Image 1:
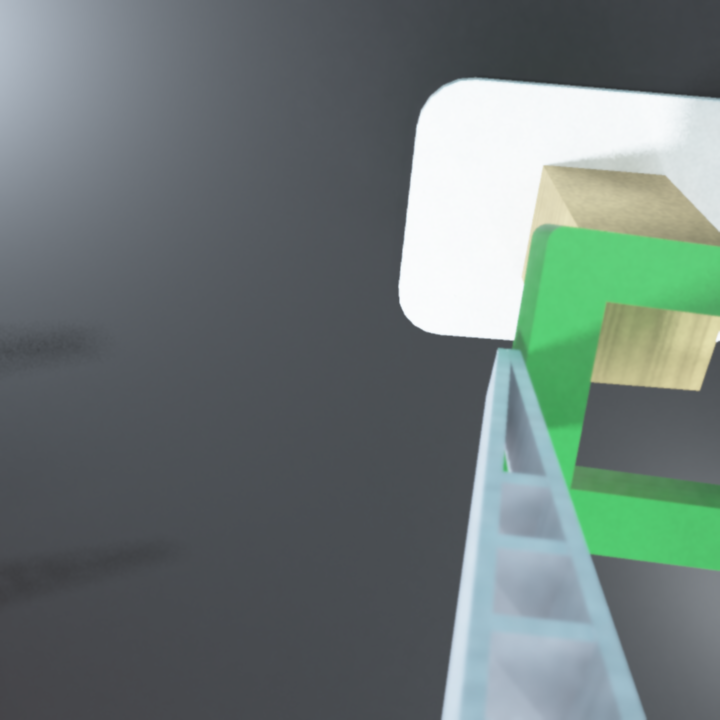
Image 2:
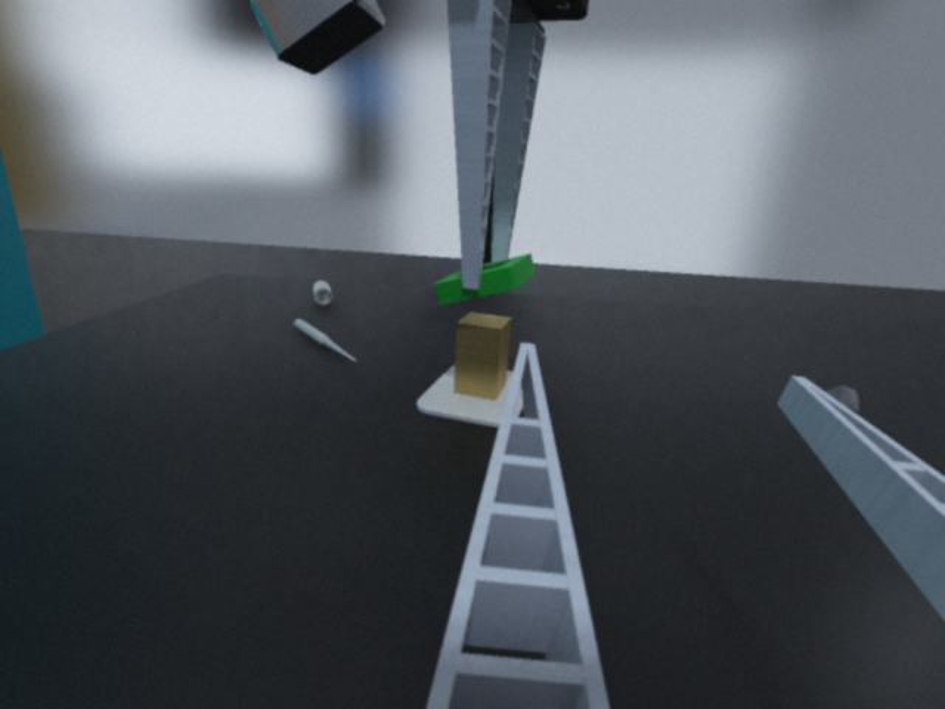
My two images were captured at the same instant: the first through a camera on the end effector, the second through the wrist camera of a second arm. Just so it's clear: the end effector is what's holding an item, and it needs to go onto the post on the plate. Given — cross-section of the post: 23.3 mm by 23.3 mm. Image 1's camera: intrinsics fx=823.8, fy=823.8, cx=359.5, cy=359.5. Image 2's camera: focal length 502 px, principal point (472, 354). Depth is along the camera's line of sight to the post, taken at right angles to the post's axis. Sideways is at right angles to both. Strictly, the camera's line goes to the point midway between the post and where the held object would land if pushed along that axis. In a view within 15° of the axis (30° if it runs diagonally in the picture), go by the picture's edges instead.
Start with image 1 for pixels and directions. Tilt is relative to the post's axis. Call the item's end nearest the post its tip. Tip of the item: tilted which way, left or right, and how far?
11° to the left
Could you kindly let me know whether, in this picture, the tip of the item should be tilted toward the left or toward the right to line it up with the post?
The tip should be tilted toward the right.
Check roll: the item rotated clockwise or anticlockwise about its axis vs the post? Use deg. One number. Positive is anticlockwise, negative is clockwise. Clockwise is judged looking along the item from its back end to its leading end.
-3
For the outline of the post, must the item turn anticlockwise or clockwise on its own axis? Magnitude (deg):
3° anticlockwise
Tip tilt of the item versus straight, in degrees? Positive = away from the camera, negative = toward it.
+16°
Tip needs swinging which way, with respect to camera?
Toward the camera.
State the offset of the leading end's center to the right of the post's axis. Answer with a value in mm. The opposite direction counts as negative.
-4
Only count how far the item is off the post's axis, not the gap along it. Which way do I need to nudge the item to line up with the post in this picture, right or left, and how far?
Right, 4 mm
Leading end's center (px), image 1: (655, 390)
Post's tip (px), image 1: (646, 321)
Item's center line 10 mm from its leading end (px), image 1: (681, 409)
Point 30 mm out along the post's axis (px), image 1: (713, 433)
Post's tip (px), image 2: (485, 320)
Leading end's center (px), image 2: (489, 288)
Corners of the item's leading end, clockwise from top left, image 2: (438, 305), (466, 288), (536, 272), (517, 289)
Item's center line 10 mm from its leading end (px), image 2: (484, 269)
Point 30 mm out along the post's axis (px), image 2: (489, 262)
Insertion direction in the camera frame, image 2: [-0.06, 0.94, 0.33]
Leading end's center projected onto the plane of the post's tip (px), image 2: (486, 322)
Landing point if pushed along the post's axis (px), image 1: (622, 329)
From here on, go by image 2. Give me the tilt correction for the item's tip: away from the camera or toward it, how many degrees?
Away from the camera, 4°
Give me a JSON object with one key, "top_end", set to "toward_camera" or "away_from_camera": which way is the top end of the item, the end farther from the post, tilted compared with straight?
{"top_end": "away_from_camera"}
